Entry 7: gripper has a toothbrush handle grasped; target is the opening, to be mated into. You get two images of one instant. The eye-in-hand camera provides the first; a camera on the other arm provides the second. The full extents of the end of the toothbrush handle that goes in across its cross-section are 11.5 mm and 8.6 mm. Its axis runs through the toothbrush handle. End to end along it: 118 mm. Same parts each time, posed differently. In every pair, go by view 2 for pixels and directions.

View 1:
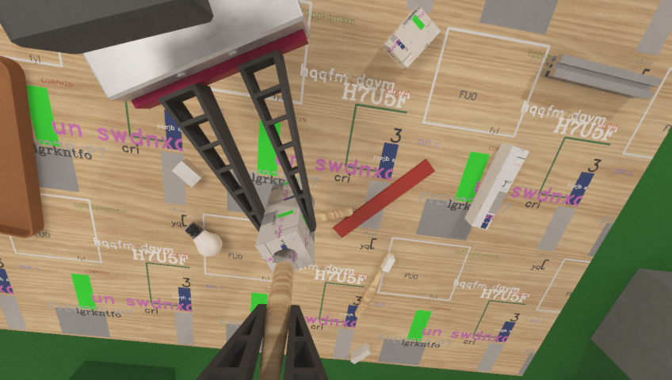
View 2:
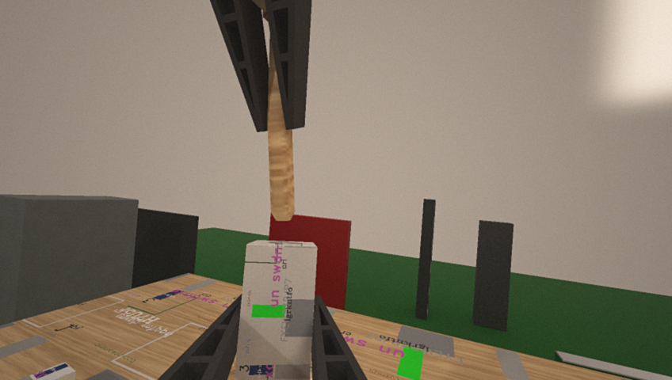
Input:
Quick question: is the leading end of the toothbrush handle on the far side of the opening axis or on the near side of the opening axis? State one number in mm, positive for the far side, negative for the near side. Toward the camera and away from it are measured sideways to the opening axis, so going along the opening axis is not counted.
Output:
-3.0
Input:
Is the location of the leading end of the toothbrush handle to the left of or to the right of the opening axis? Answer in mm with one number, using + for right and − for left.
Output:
-2.1
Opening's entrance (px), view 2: (286, 242)
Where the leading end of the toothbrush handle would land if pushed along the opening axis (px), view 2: (281, 243)
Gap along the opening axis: 10.7 mm

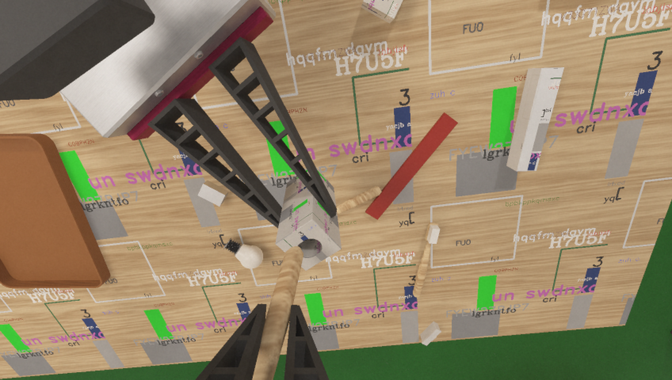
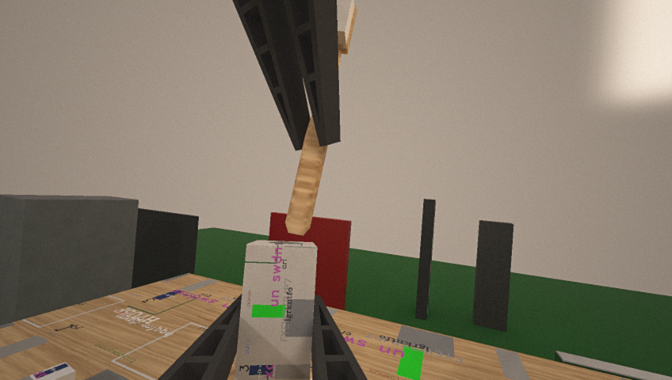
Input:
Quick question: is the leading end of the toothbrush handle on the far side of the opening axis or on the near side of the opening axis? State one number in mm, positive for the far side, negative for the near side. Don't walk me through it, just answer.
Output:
-7.9
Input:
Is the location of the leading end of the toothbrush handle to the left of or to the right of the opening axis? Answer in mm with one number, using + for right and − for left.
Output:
+4.1
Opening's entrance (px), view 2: (286, 242)
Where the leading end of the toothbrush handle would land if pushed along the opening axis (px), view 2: (295, 244)
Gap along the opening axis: 4.7 mm
